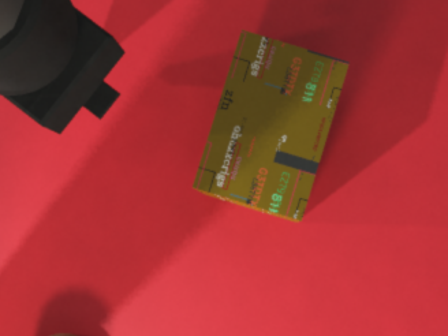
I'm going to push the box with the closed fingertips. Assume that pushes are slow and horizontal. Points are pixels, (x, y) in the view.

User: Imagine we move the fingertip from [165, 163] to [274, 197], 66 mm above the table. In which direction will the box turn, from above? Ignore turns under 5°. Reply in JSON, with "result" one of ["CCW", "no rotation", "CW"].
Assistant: {"result": "CCW"}

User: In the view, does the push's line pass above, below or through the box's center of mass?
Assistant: Below it
